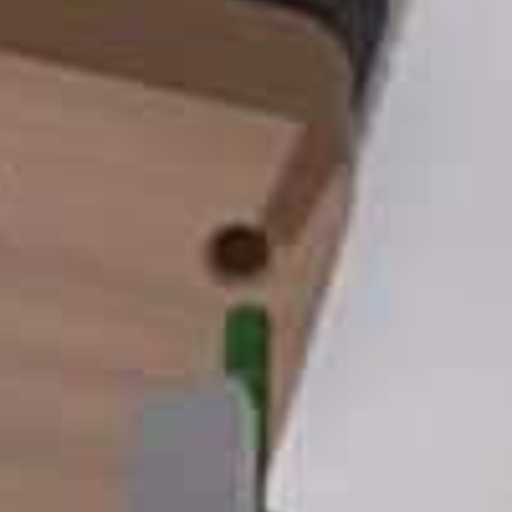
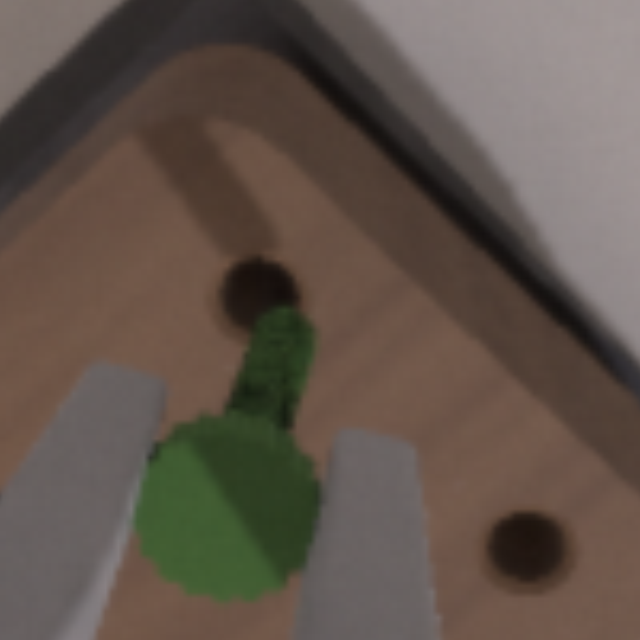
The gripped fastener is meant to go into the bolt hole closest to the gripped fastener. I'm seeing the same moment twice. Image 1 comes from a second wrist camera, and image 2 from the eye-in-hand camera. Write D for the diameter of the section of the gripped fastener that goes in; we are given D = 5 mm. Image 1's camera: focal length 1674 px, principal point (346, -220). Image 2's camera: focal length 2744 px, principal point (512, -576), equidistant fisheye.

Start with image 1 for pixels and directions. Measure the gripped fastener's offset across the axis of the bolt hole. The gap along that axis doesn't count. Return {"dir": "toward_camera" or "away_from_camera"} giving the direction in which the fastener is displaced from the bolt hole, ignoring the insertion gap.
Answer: {"dir": "away_from_camera"}
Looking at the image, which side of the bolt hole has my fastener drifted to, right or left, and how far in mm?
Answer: Right, 1 mm
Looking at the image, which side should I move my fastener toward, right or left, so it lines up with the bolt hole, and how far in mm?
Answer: Left, 1 mm
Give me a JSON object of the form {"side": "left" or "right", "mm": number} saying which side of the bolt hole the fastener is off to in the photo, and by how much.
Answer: {"side": "right", "mm": 1}
